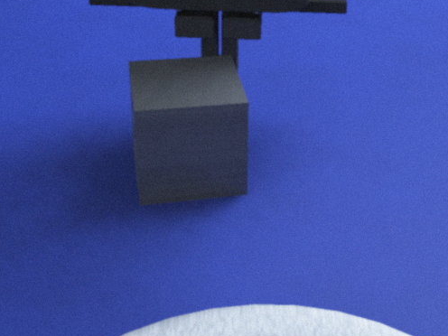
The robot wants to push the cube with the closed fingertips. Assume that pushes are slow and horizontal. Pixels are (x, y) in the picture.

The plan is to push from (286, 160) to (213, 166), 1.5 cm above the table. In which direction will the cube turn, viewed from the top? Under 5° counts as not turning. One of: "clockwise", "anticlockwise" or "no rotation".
clockwise
